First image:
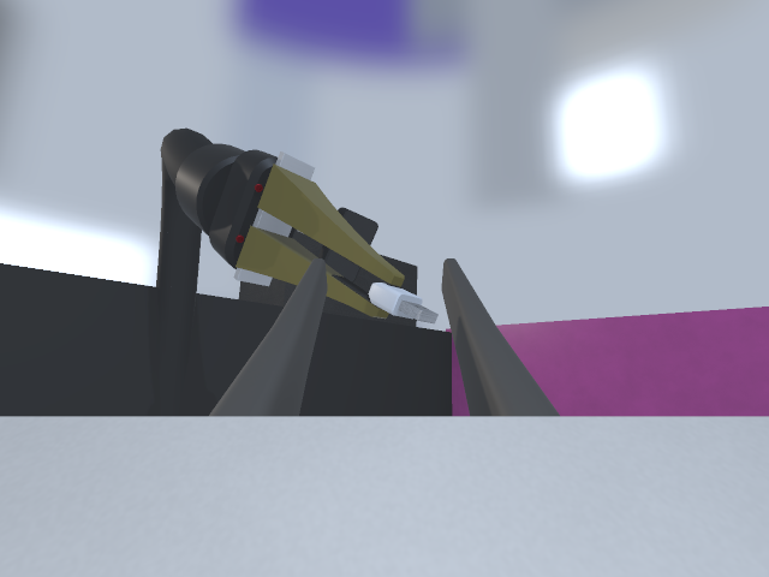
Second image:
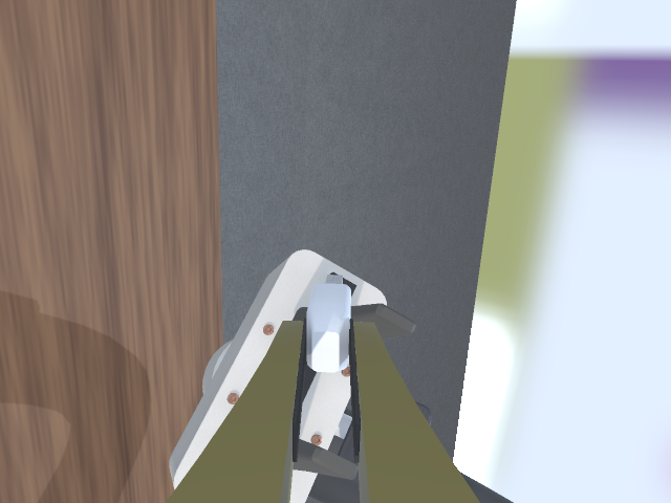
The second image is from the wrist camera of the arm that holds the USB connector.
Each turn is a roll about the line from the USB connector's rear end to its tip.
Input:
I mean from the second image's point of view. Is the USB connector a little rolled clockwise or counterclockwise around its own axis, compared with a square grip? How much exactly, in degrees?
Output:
1° counterclockwise
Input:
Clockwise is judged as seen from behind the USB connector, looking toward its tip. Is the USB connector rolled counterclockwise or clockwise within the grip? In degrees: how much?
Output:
1° counterclockwise
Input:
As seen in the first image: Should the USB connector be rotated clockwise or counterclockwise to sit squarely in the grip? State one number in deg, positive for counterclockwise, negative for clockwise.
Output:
1
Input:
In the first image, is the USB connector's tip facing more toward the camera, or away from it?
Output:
toward
